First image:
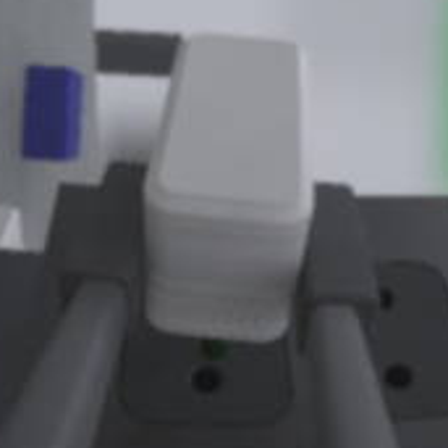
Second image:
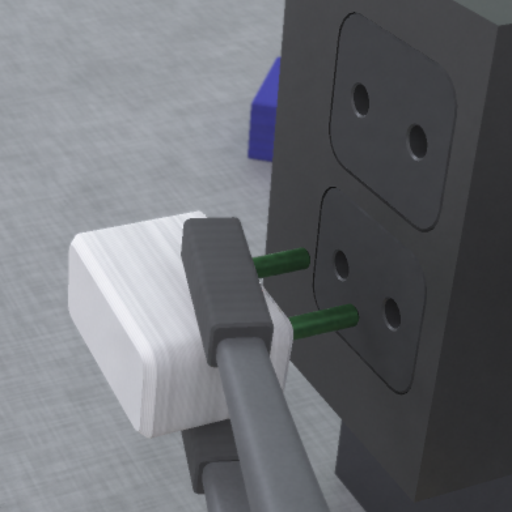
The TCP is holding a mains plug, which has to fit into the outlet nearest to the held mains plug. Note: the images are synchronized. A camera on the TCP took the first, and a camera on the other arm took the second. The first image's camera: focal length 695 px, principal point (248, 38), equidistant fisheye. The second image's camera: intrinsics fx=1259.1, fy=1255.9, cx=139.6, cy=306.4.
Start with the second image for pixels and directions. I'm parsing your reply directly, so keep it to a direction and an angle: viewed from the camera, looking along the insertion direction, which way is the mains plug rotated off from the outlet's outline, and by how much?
clockwise 5°
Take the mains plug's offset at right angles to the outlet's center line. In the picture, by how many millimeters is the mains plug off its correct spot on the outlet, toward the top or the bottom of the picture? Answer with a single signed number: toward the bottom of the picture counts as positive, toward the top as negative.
-2.1 mm
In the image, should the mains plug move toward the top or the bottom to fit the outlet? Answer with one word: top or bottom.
bottom
